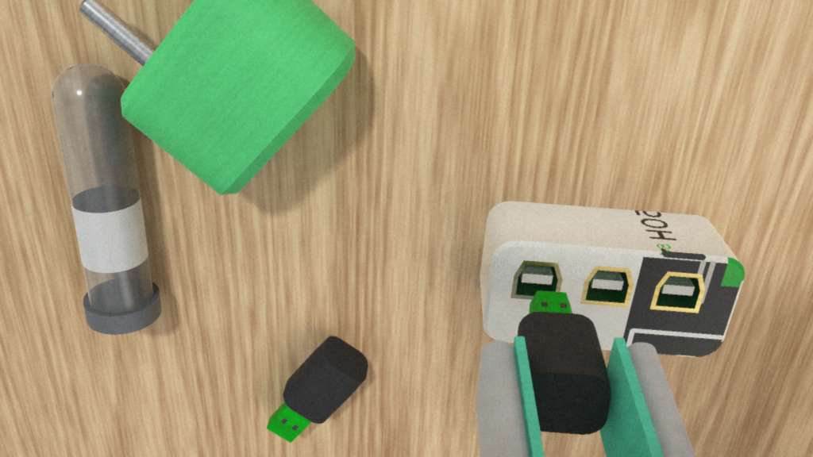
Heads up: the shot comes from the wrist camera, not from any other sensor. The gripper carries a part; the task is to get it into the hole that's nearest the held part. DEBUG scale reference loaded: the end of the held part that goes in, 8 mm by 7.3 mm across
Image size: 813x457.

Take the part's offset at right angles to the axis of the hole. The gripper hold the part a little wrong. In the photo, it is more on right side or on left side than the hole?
Right side

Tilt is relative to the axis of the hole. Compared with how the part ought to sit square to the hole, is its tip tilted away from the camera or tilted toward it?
Away from the camera

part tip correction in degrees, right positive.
-2

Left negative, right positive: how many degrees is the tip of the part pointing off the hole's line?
2°

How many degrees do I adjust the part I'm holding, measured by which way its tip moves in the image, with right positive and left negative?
-2°

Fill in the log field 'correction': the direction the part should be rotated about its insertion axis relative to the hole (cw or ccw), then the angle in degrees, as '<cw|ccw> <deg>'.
cw 3
